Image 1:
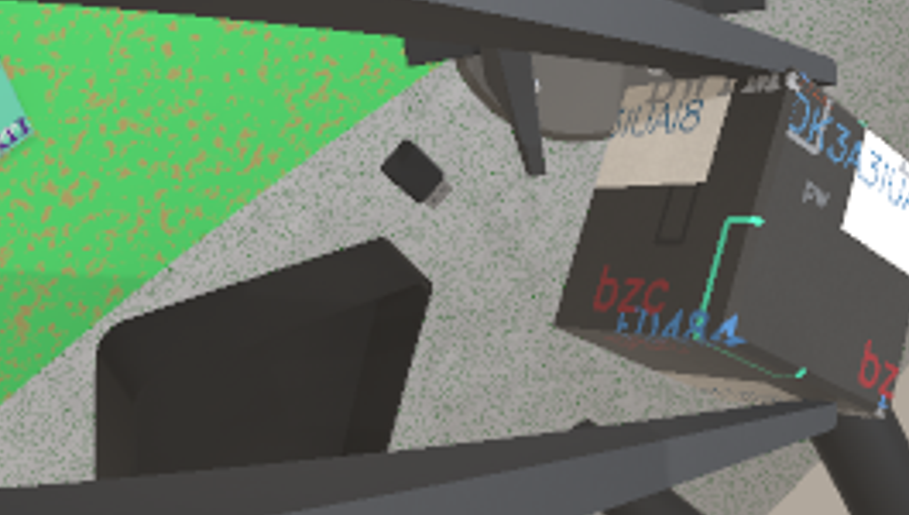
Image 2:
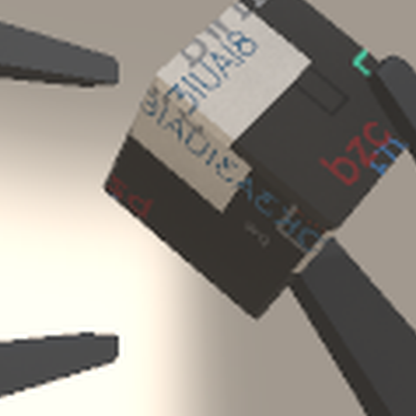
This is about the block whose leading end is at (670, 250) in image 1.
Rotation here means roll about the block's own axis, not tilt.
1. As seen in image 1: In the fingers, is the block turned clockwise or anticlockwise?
Clockwise
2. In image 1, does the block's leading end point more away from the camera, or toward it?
Away
